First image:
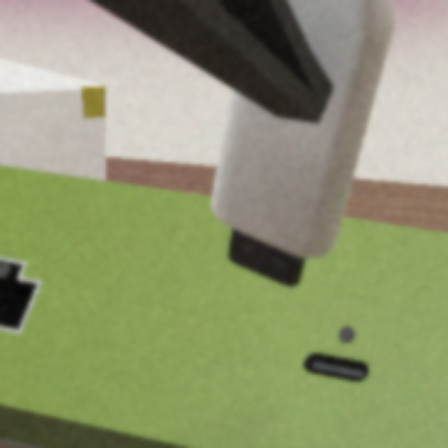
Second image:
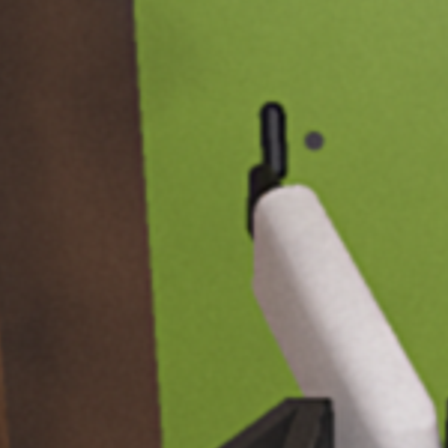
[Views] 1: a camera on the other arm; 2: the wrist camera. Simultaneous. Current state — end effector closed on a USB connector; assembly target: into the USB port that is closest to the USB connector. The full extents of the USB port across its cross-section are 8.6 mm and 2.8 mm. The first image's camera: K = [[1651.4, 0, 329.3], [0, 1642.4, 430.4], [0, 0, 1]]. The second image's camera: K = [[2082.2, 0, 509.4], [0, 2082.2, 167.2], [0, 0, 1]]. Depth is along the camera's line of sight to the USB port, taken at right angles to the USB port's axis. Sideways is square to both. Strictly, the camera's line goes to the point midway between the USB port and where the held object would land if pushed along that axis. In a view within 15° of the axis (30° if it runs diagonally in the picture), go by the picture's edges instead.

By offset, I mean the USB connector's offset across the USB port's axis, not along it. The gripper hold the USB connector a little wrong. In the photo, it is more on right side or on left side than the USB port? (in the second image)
Right side
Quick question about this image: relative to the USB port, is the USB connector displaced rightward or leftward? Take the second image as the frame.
It's displaced rightward.
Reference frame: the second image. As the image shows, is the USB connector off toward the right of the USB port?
Yes
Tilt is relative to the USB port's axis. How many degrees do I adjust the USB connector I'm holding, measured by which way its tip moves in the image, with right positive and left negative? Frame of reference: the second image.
23°
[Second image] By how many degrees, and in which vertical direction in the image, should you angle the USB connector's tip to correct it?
22° down
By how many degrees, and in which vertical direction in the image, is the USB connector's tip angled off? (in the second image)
22° up
